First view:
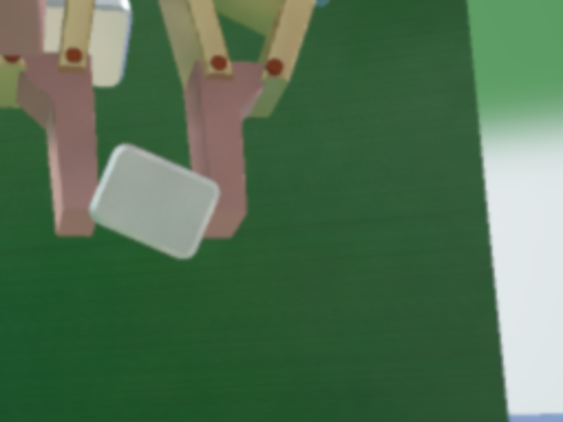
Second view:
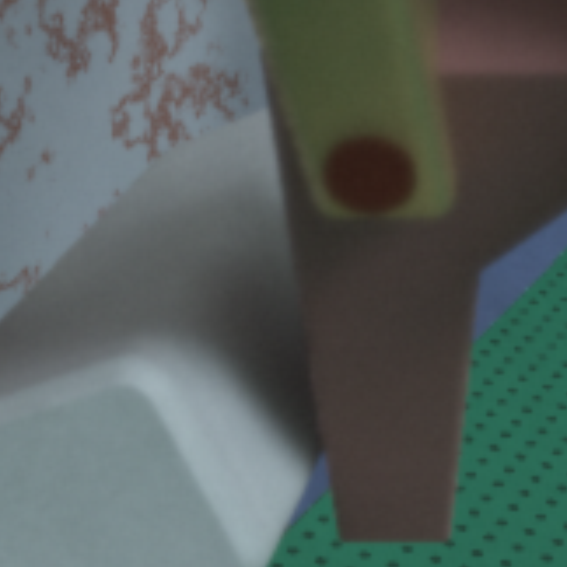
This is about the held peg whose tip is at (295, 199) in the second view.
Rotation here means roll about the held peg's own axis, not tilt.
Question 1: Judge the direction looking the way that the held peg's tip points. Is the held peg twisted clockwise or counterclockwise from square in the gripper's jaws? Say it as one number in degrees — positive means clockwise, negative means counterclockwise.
-22
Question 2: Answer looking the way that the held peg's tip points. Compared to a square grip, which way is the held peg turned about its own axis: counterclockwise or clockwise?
Counterclockwise
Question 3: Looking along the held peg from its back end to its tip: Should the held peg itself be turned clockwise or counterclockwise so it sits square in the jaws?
Clockwise
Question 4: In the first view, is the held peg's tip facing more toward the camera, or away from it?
Toward
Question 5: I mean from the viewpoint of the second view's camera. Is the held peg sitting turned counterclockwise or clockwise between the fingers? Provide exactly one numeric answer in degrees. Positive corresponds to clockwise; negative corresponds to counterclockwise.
-22
